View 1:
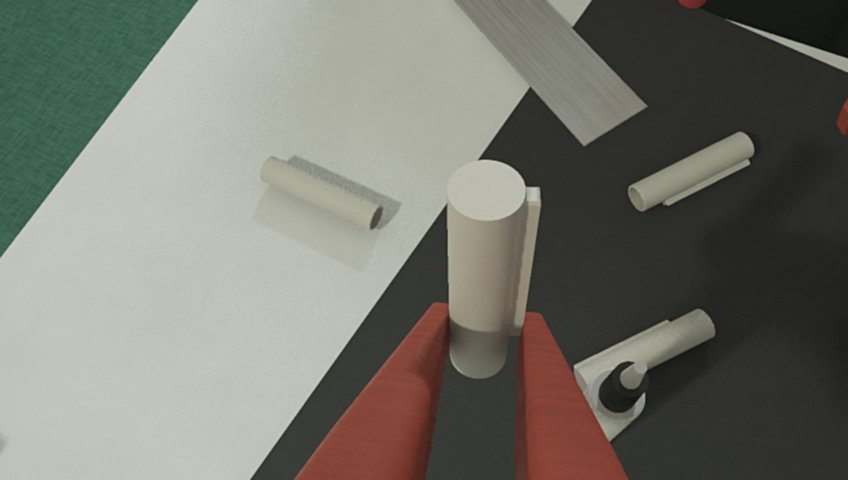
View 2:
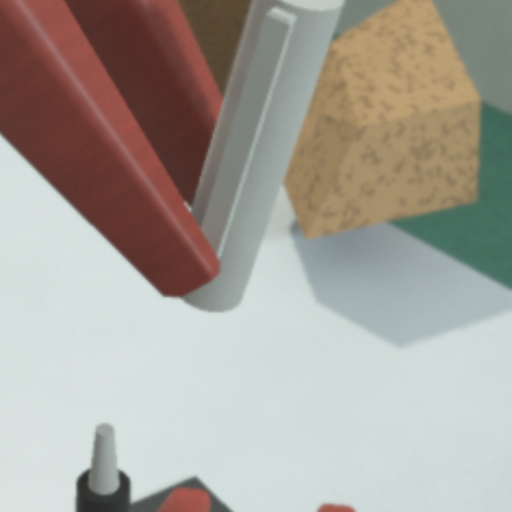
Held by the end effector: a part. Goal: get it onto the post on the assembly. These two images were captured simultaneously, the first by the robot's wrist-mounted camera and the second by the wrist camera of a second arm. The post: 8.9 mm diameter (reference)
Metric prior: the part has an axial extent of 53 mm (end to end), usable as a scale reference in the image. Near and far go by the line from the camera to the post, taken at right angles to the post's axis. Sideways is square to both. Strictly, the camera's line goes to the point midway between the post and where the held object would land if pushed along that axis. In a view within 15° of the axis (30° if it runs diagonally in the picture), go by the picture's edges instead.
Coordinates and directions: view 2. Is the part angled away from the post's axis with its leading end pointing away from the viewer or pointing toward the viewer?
Away
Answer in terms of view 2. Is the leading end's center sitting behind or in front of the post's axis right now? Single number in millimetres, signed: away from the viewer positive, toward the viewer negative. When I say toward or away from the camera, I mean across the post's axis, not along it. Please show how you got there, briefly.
View 2: leading end at (206, 288), post at (104, 429)
View 1: leading end at (478, 353), post at (640, 367)
Let g be the gap along the axis, d the offset away from view 2's camera, and s the offset to the right in view 2
s ≈ 14.1 mm
In view 2 it looks 22.1 mm out along the axis: 0.77 g + 0.64 d - 0.03 s = 22.1
In view 1 it looks -19.0 mm out along the axis: 0.33 g - 0.85 d + 0.41 s = -19.0
Solving: g = 3.8 mm, d = 30.6 mm
Answer: 30.6
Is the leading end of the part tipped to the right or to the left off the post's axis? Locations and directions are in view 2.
Left
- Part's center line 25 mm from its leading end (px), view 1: (481, 288)
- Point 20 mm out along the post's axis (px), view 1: (664, 339)
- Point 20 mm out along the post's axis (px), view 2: (107, 312)
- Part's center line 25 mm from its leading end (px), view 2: (248, 158)
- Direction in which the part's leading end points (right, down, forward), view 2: [-0.21, 0.72, 0.66]
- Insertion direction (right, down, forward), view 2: [-0.03, 0.80, 0.60]
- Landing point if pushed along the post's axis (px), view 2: (205, 309)
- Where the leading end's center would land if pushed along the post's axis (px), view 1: (477, 358)
